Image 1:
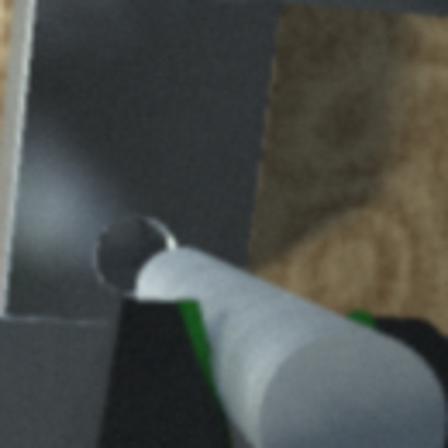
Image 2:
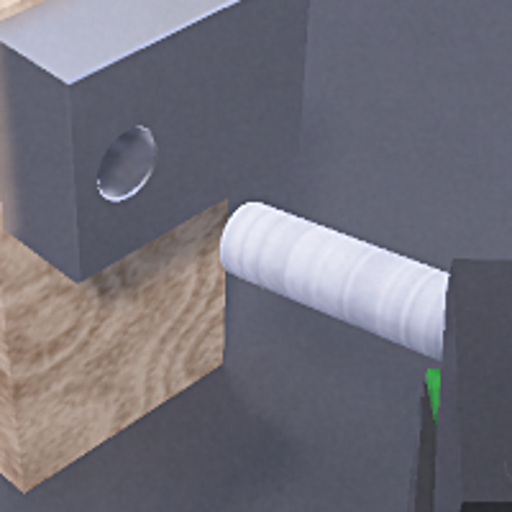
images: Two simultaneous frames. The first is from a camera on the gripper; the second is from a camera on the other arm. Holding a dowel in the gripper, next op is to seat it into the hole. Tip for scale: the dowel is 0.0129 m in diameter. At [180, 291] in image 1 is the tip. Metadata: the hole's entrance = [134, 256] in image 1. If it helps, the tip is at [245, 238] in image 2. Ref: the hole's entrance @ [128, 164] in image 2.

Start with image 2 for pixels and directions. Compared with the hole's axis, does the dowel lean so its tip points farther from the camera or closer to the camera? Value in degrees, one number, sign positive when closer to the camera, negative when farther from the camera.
-4
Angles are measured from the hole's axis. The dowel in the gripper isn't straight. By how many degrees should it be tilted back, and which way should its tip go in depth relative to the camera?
4°, tip toward the camera
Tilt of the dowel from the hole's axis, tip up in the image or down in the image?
Down
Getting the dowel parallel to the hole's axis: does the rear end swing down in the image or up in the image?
Down
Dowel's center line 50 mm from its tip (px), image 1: [256, 348]
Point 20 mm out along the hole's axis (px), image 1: [166, 278]
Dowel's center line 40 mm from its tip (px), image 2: [442, 316]
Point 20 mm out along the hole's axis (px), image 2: [204, 215]
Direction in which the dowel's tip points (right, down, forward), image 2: [-0.73, -0.36, 0.58]
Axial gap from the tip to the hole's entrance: 30.0 mm
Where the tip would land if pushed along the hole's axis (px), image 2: [127, 160]
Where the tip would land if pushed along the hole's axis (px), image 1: [129, 256]
